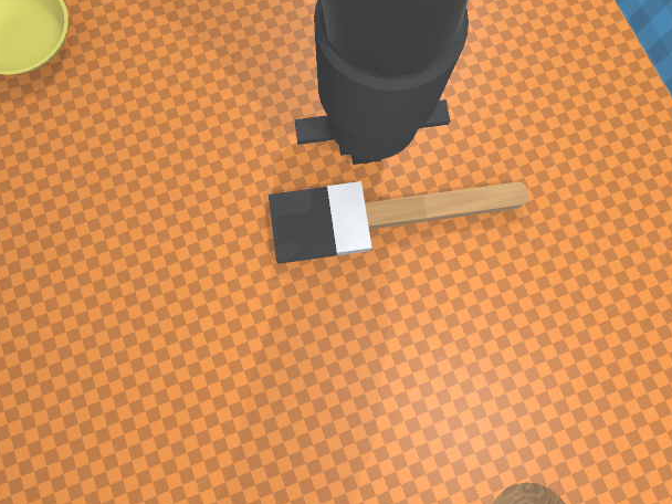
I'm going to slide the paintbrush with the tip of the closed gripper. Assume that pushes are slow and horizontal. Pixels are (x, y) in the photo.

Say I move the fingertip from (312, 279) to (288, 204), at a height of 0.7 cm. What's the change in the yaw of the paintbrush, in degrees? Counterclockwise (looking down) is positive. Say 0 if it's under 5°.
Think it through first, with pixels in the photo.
In the photo, it goes mostly up.
The center of mass is at (369, 215).
The push's line passes left of the center of mass.
Pushing up, left of the center of mass, turns it clockwise.
Answer: -25
